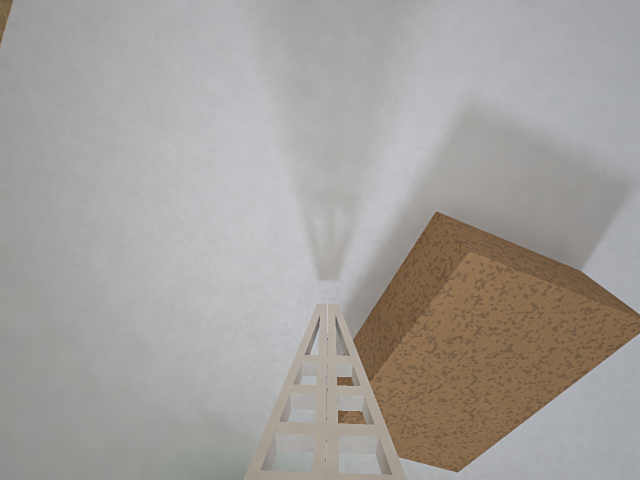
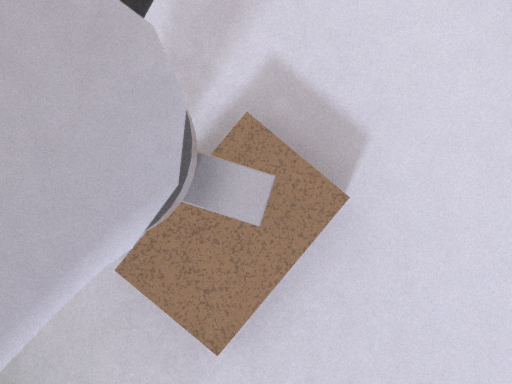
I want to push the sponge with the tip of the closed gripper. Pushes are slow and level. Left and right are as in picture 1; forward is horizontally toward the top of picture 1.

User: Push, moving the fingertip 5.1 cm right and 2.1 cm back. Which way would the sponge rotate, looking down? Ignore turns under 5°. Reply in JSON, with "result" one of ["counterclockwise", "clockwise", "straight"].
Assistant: {"result": "straight"}
